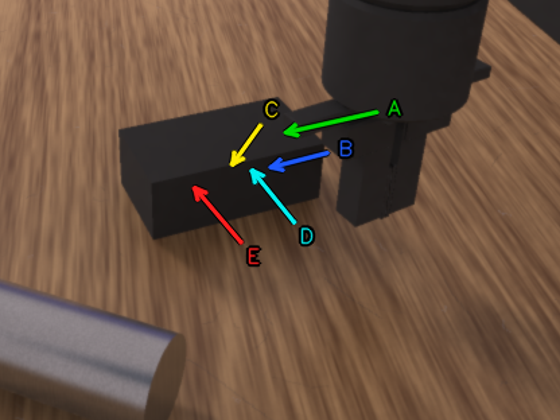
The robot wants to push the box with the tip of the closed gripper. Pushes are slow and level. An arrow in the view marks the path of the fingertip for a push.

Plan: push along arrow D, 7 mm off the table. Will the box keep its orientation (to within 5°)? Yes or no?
No
